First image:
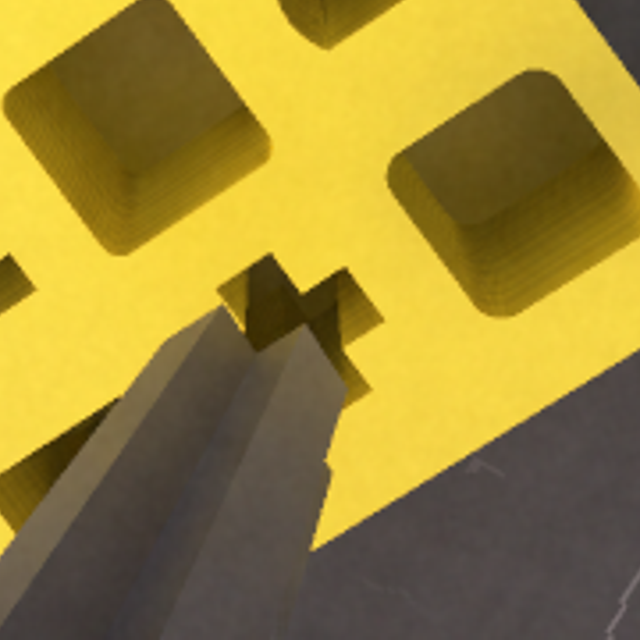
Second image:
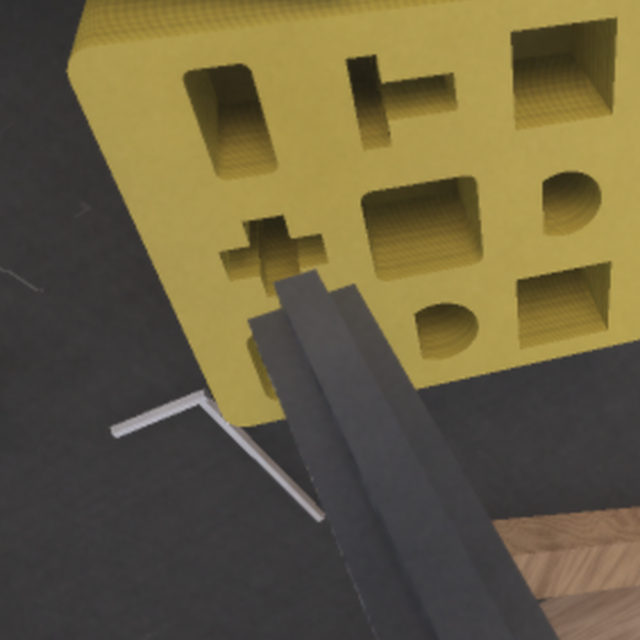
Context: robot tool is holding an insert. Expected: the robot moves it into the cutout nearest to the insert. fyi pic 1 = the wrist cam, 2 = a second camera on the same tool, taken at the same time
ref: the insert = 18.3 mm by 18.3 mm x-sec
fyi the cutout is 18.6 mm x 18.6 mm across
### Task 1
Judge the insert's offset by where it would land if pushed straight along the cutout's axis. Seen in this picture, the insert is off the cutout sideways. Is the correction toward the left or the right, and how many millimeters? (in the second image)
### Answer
Toward the left, 4.4 mm
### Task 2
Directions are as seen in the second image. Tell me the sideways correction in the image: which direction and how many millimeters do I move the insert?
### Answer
Left, 4.4 mm
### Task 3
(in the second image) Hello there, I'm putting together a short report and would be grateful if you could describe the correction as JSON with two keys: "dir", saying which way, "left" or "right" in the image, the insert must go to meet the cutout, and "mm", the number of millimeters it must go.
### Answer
{"dir": "left", "mm": 4.4}
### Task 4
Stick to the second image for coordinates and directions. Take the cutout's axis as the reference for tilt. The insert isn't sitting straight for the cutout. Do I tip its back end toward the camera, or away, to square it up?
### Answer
Away
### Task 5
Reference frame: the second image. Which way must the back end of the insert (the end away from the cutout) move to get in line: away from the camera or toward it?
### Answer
Away from the camera
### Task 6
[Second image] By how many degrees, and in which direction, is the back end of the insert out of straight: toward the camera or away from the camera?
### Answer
2°, toward the camera
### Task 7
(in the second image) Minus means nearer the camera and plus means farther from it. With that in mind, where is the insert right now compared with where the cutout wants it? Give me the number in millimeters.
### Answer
-3.1 mm
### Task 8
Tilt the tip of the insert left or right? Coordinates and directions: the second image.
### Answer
Right
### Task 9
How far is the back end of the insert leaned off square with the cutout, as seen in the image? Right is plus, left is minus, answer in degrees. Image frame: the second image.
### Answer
13°
